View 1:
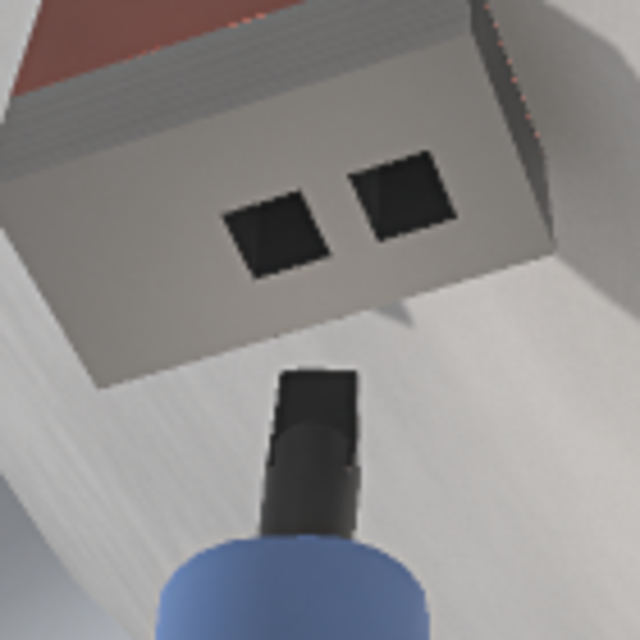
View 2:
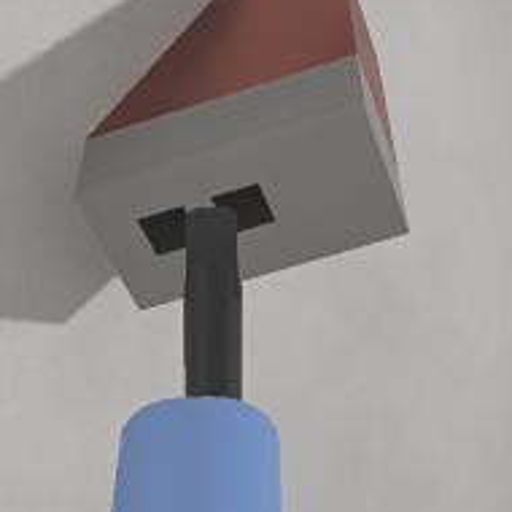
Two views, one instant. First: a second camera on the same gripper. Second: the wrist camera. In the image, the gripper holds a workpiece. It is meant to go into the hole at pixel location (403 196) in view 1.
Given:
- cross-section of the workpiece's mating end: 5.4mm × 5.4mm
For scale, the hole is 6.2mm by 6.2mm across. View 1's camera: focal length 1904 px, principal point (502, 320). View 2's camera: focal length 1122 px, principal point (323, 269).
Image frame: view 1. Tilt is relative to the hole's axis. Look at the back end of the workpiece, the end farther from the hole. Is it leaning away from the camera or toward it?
Toward it

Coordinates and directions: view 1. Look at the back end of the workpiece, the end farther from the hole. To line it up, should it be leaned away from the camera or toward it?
Away

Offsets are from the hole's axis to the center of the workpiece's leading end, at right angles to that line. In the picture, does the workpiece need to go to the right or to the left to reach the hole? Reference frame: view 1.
It needs to go to the right.

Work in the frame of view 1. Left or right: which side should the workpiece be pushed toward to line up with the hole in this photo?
right

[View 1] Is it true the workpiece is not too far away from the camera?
No

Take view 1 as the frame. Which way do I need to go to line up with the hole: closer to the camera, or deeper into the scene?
Closer to the camera.

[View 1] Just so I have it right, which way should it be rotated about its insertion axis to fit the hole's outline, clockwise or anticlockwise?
Anticlockwise
